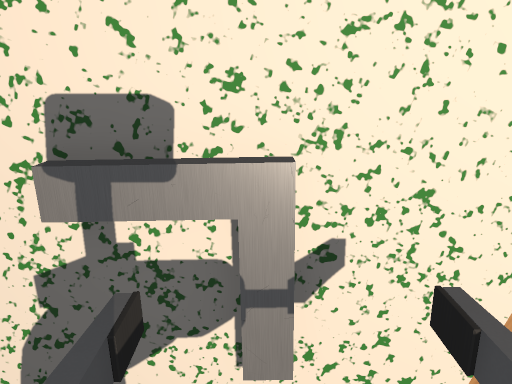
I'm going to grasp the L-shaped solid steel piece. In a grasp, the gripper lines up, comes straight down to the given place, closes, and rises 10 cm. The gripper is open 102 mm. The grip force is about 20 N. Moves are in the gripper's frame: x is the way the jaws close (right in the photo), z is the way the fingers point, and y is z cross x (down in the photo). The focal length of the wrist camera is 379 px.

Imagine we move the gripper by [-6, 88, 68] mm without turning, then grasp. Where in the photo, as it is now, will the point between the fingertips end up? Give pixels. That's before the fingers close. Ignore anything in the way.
[267, 374]

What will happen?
It swings in the fingers, since they grip too far from its center of mass.

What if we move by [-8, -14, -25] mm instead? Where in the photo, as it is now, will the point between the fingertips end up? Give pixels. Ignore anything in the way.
[265, 316]

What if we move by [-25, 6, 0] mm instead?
[217, 322]

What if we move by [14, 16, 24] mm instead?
[314, 309]
